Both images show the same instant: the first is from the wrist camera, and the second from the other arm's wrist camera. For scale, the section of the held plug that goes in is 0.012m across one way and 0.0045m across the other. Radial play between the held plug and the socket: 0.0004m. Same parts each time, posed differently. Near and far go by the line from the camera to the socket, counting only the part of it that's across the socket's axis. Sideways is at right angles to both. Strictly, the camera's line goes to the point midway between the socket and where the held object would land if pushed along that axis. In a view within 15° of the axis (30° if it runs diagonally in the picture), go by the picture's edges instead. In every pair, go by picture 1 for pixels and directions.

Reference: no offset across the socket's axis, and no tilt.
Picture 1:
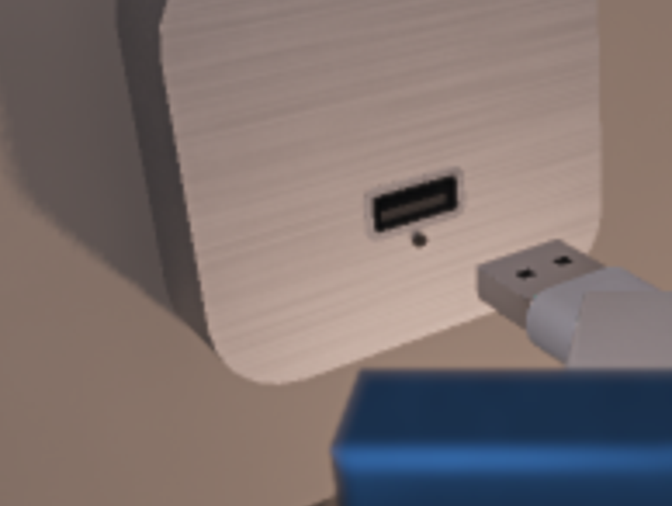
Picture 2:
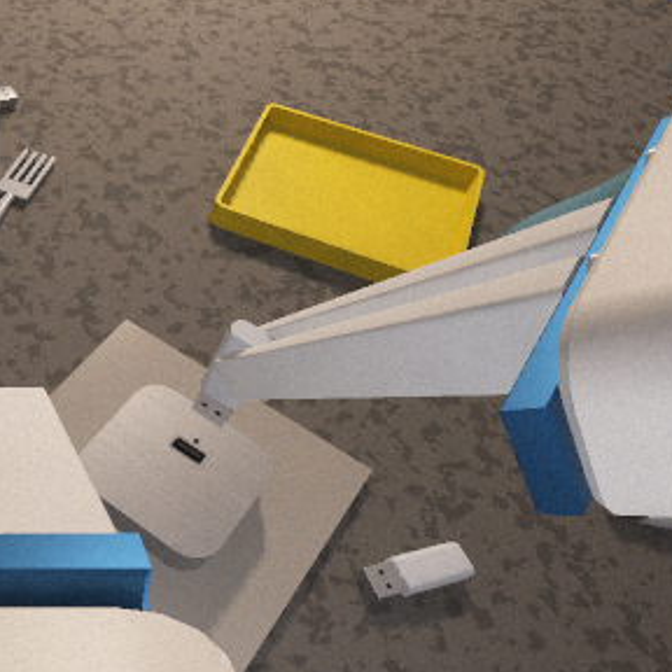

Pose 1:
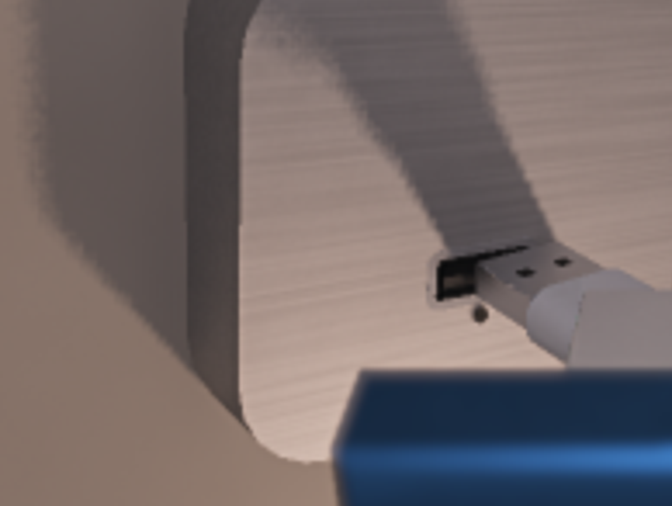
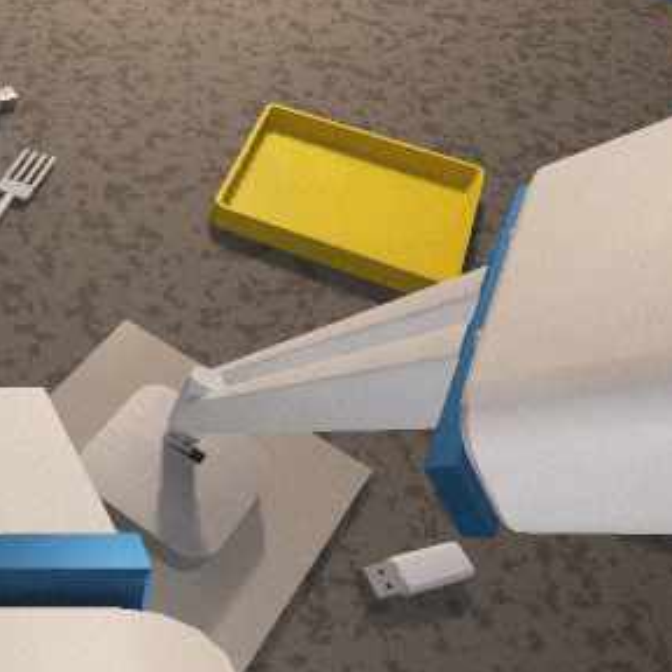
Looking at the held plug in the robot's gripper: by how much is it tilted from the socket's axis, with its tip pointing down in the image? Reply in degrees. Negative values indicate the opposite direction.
0
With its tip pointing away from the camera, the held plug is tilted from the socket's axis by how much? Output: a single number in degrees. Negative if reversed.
0
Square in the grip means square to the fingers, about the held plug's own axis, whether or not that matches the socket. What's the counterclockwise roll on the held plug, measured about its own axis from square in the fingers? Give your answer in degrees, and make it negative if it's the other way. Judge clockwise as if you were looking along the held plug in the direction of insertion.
-3

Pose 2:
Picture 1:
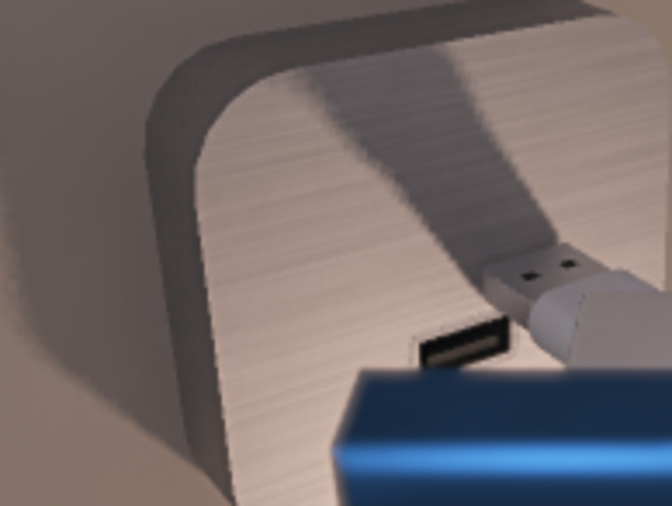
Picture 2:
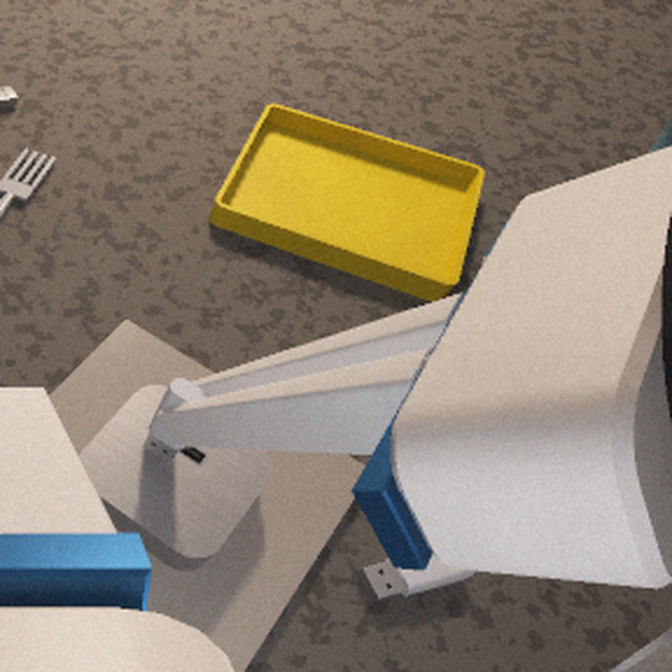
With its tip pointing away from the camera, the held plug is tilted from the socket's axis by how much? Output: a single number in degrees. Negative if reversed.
2
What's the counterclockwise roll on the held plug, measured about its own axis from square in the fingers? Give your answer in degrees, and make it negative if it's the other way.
0

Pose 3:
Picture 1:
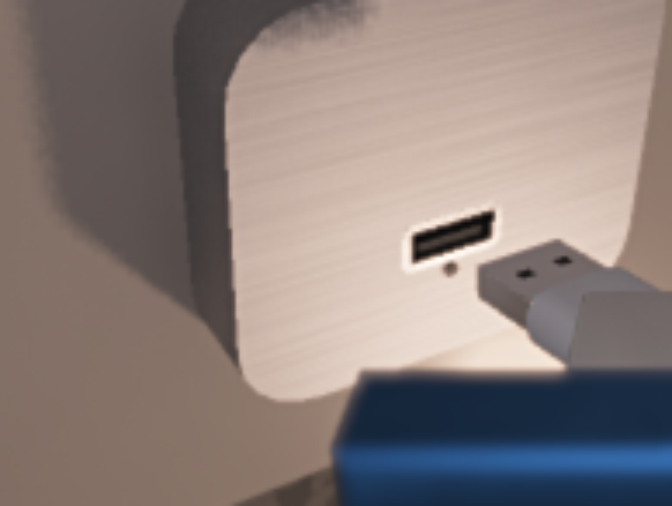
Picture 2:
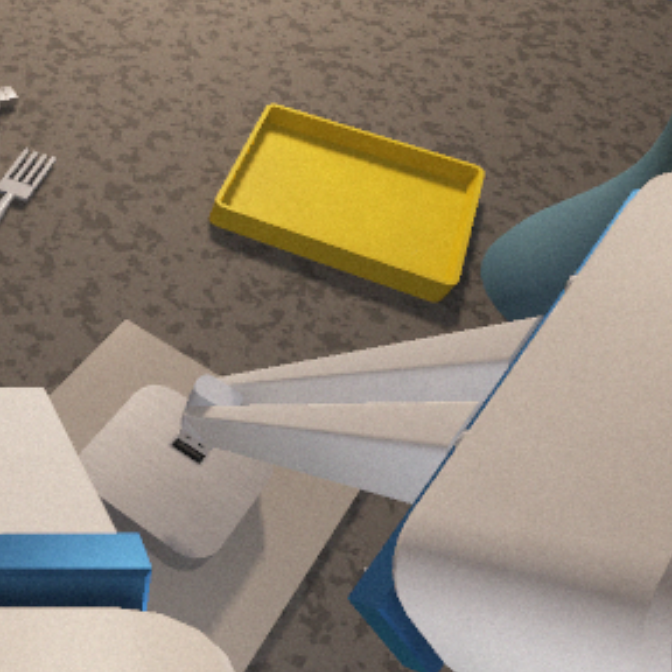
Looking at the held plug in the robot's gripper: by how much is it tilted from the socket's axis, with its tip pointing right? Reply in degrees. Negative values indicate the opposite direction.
-8
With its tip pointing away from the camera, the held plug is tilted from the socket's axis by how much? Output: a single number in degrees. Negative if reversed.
11
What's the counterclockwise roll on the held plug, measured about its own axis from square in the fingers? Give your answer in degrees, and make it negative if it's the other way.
0

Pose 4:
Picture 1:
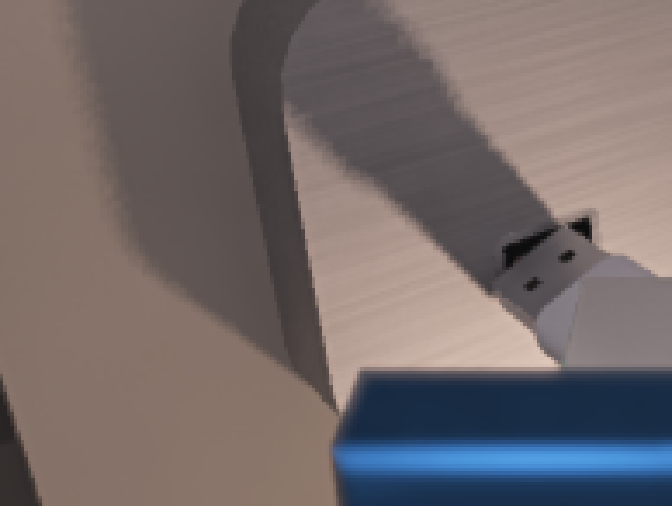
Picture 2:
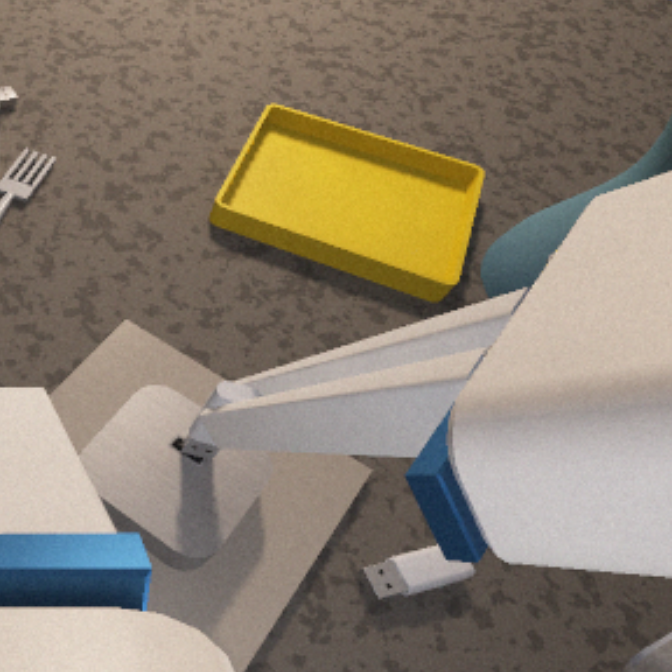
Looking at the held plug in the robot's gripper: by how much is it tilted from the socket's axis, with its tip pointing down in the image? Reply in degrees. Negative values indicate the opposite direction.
-1
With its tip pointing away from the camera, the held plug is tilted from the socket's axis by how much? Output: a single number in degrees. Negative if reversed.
2
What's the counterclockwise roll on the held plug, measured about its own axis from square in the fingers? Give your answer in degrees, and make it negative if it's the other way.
26
